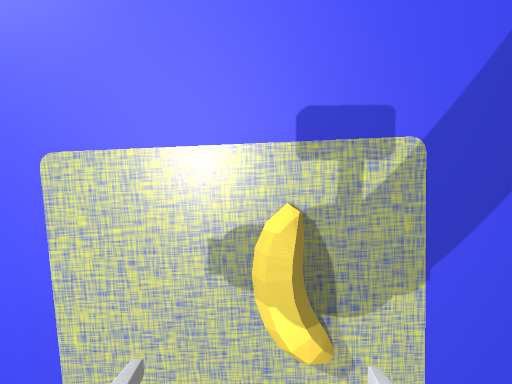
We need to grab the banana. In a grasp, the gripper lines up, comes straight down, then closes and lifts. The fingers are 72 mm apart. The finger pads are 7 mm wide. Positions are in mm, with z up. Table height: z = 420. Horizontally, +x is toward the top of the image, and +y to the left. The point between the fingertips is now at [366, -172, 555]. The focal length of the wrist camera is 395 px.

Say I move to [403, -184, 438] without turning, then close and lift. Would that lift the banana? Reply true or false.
false

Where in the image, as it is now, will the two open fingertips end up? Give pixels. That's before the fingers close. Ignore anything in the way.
[218, 202] and [337, 206]
